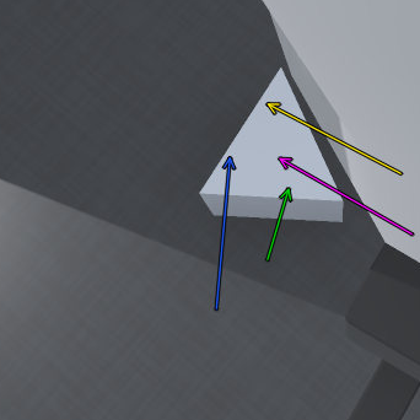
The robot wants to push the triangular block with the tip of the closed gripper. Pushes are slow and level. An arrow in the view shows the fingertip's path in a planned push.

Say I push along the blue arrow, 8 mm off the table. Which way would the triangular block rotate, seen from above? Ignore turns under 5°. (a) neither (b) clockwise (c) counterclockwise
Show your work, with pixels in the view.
The push goes from (216, 309) to (229, 158).
In the view, it goes mostly up.
The center of mass is at (278, 166). Projected to the push's height, it's at (279, 171).
The push's line passes left of the center of mass.
Pushing up, left of the center of mass, turns it clockwise.
Answer: b
